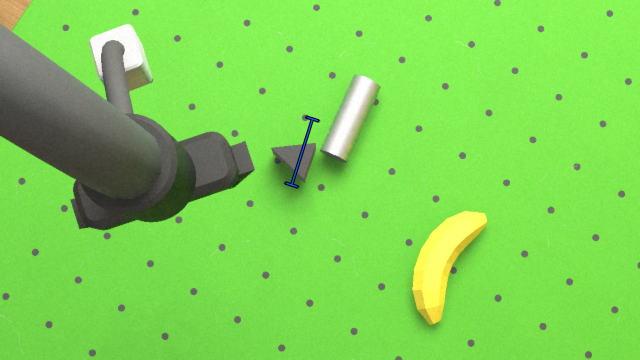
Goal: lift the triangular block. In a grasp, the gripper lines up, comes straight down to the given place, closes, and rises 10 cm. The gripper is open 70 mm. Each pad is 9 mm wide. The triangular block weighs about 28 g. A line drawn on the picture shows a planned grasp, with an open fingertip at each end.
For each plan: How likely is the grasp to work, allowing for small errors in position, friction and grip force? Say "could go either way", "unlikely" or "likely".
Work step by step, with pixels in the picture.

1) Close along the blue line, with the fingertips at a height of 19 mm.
Open fingertips: (291, 184) and (312, 119)
Way in: clear.
The fingers overlap it by 23 mm from their tips.
Width at the pads: 30 mm
Once gripped, the pads press on it about 25° from head-on.
Weight: about 28 g
Center of mass: (297, 159), 2 mm horizontally from the middle of where it's gripped
The pads can hold that.
Answer: likely
